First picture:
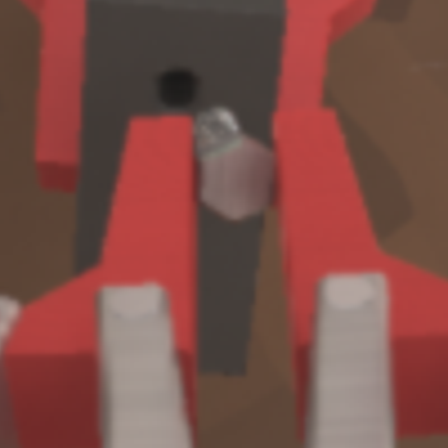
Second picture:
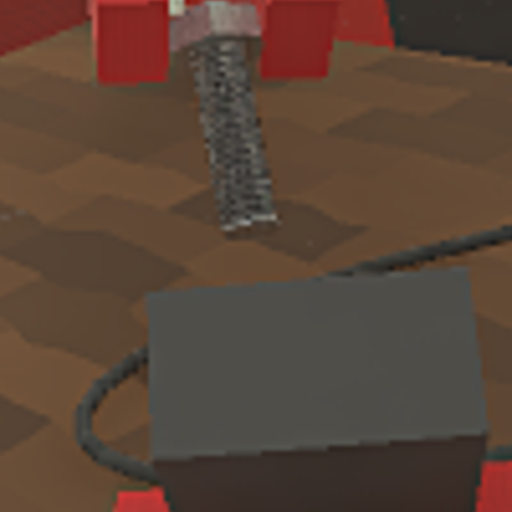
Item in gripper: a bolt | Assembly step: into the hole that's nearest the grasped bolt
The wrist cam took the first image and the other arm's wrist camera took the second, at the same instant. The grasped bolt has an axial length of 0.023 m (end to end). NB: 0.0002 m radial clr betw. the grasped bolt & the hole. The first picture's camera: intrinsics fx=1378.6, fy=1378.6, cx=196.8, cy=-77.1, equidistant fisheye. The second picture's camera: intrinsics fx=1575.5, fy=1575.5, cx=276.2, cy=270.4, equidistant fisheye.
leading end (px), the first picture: (214,128)
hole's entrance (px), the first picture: (176,91)
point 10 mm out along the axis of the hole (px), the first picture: (173,124)
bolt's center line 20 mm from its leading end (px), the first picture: (234,174)
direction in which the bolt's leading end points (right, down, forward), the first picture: [-0.10, -0.13, 0.99]
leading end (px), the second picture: (251,231)
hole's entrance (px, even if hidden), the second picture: (317,344)
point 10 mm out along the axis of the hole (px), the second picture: (310,252)
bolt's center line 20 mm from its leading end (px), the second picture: (216,48)
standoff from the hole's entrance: 12.2 mm
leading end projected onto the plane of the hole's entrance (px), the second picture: (258,343)
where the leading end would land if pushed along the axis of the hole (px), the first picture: (216,88)
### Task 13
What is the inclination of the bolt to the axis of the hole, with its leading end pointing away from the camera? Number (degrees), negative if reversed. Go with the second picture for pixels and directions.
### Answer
+13
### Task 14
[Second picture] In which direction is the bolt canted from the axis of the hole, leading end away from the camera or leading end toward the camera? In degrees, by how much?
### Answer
away, 13°
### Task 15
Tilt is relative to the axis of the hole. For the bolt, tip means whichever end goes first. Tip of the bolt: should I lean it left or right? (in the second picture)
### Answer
Left.
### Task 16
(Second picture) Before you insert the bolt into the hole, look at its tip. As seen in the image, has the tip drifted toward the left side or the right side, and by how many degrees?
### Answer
The right side, 7 degrees
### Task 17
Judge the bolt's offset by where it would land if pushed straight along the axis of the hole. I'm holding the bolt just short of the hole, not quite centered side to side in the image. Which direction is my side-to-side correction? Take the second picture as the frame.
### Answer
Rightward.
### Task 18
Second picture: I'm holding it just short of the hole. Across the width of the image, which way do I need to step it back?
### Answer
To the right.
